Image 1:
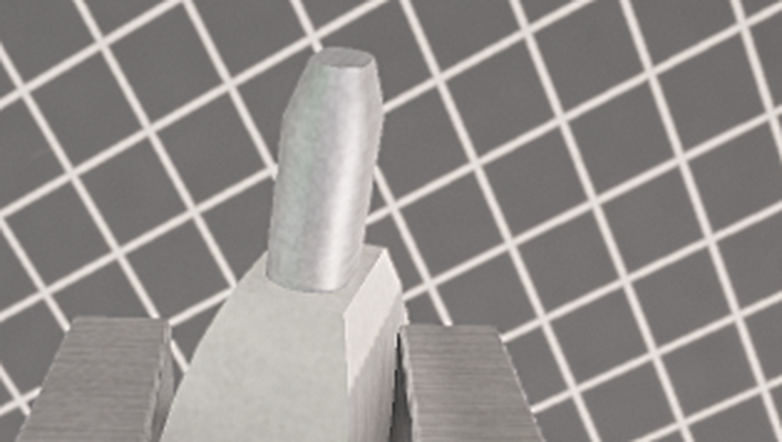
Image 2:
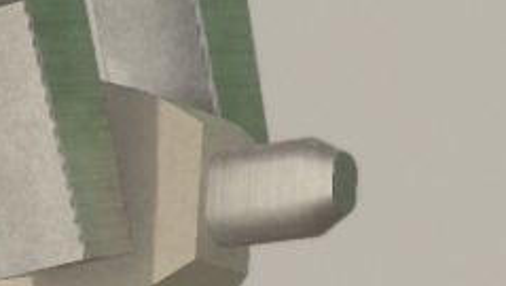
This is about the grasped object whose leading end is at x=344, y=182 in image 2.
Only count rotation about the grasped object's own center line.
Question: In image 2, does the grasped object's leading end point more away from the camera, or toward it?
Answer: Toward

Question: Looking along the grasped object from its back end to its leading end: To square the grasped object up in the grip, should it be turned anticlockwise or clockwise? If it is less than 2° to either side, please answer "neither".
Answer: Clockwise

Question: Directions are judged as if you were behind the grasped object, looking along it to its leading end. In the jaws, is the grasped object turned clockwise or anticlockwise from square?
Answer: Anticlockwise

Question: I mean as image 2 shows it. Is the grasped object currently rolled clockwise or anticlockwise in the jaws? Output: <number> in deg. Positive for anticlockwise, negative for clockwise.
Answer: -16

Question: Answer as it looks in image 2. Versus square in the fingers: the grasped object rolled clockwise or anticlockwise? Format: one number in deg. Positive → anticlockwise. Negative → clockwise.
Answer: -16
